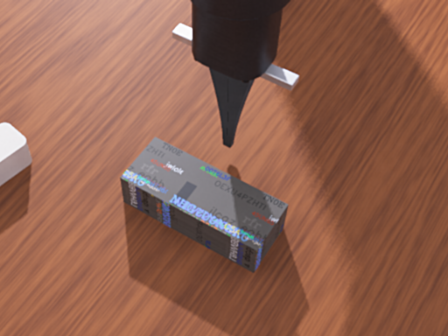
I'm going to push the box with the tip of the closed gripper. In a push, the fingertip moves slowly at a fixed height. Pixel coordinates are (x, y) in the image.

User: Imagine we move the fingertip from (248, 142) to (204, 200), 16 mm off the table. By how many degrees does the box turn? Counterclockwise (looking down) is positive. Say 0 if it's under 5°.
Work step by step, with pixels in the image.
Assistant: In the image, it goes mostly down.
The center of mass is at (203, 203).
The push's line passes through the center of mass.
Pushing down, through the center of mass, slides it with almost no turn.
Answer: 0
